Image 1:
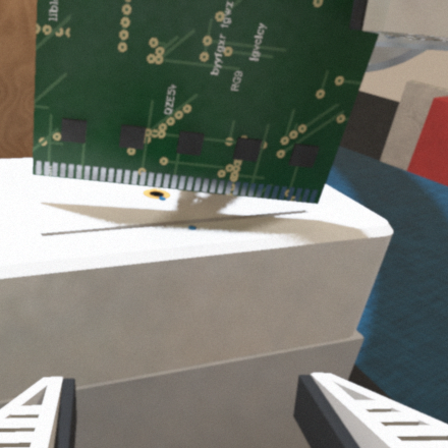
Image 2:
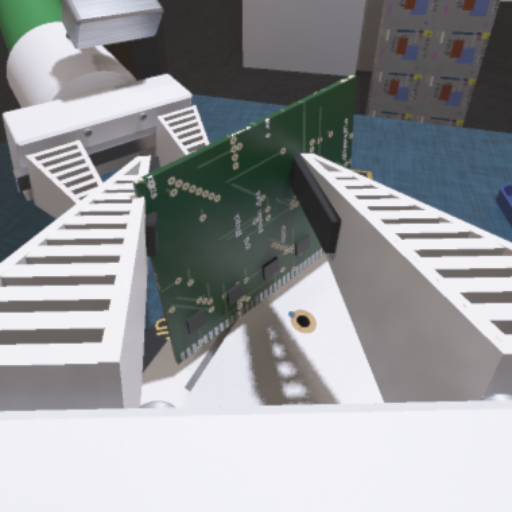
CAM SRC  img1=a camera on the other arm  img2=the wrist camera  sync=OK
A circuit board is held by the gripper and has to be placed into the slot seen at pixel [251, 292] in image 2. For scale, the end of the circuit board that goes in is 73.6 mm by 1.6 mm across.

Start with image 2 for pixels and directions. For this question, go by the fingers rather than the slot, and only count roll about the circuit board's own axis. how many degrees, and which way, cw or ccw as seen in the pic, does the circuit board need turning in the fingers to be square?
32° cw
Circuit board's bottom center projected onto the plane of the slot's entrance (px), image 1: (174, 210)
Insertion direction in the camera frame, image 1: [-0.07, 0.83, 0.55]
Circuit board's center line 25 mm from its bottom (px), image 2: (267, 234)
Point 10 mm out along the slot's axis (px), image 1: (191, 184)
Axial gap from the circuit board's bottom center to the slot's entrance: 5.9 mm
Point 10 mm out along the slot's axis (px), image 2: (251, 272)

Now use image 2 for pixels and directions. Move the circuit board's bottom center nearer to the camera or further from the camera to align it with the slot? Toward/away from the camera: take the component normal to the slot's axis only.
Further

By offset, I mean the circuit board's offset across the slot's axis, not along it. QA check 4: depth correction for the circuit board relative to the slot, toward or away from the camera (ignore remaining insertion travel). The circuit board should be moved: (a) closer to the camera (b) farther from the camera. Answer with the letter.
b
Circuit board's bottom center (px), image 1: (177, 189)

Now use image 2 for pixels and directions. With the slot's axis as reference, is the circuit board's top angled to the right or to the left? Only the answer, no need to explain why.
Left

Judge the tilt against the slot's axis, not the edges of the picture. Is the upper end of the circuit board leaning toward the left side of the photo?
Yes
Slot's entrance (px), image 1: (185, 222)
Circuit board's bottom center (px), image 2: (270, 291)
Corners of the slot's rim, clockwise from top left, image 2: (291, 226), (296, 228), (192, 388), (186, 384)

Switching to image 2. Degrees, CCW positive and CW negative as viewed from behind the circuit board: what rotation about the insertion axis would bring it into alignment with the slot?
19°
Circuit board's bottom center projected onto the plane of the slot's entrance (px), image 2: (270, 303)

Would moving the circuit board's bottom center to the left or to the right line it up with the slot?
Left

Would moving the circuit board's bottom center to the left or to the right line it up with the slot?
Left
